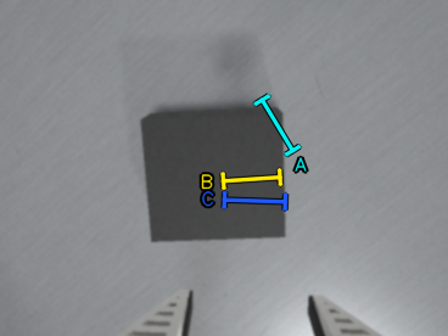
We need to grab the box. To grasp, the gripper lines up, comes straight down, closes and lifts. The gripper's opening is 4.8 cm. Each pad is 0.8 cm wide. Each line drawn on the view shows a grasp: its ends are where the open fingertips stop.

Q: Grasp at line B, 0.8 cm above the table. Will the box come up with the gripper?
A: No
